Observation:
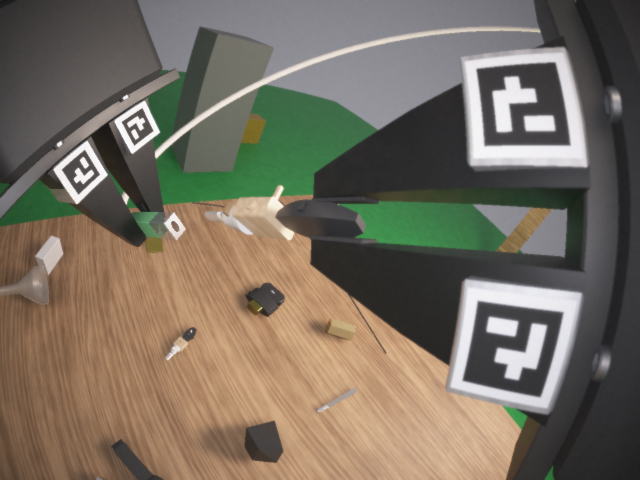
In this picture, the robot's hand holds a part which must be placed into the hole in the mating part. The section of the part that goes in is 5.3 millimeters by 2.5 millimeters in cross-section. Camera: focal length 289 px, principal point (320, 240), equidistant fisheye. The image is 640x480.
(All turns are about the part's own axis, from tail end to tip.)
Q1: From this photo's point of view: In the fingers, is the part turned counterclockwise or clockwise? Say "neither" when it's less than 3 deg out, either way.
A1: clockwise
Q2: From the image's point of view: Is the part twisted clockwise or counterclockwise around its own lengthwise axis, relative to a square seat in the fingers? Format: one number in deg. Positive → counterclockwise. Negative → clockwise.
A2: -31
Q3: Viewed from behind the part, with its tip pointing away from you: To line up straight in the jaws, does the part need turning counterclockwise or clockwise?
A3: counterclockwise
